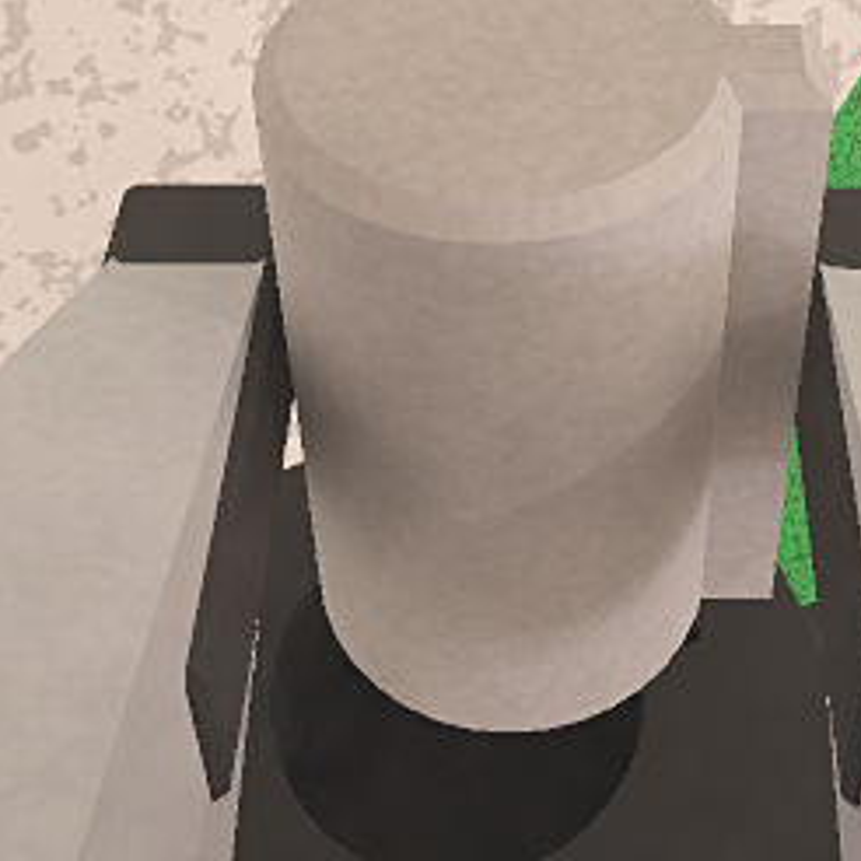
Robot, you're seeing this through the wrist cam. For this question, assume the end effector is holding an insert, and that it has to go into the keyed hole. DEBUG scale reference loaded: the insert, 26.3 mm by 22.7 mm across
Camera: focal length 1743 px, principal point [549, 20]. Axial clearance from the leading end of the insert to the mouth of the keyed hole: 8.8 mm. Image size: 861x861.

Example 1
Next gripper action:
Tilt the insert's rear end 8 degrees nearer to the camera, pivoting on its tip. Twist it 24 degrees anticlockwise, as seen from its rear end. Move the insert 3.5 mm to the left and 3.1 mm nearer to the camera. Then slide it straight in.
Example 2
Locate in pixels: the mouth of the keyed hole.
[458, 683]
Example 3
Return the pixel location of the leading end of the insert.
[513, 564]
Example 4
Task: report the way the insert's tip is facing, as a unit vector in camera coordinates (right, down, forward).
[0.00, 0.79, 0.61]
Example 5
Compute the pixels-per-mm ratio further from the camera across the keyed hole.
15.9
